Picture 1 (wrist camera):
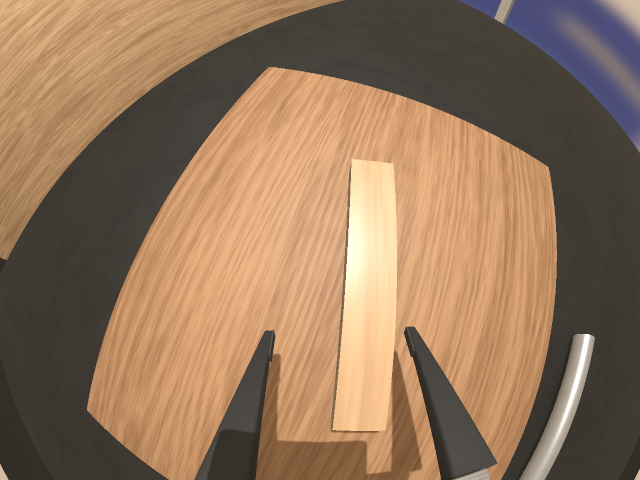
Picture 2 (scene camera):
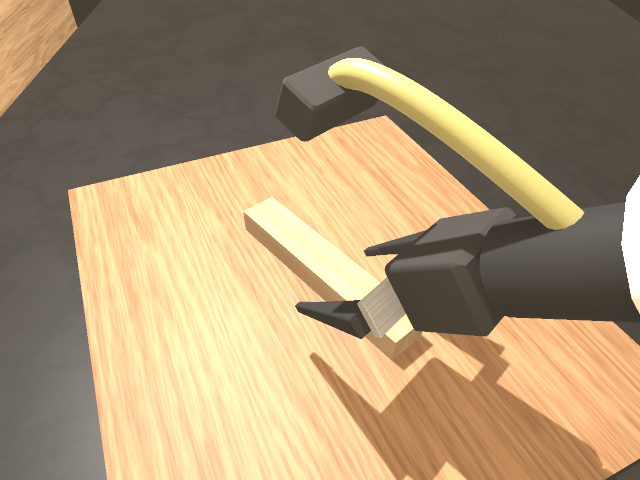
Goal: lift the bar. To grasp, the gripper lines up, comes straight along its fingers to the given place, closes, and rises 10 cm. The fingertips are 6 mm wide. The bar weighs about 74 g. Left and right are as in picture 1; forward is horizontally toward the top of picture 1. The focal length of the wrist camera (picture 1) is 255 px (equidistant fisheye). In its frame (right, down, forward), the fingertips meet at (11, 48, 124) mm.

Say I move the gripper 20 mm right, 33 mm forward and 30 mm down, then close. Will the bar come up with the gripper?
Yes.

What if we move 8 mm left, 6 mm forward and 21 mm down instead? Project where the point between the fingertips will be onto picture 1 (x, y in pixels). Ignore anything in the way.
(324, 323)
